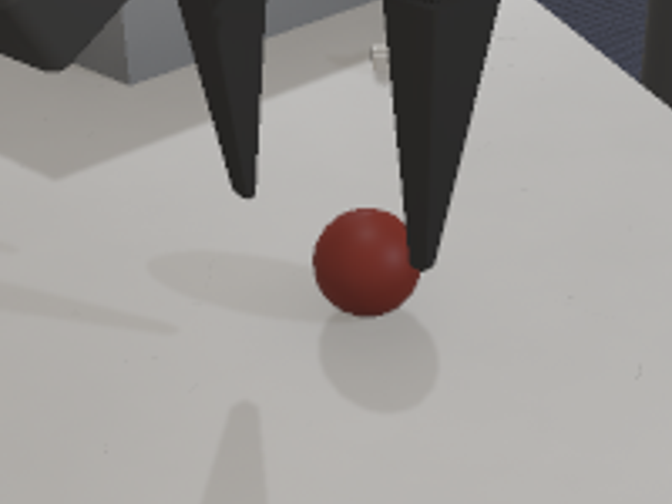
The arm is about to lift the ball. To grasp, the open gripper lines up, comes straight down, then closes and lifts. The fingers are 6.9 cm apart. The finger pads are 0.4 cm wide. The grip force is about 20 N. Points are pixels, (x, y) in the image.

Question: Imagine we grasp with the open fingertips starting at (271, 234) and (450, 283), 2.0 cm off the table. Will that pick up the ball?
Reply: Yes.
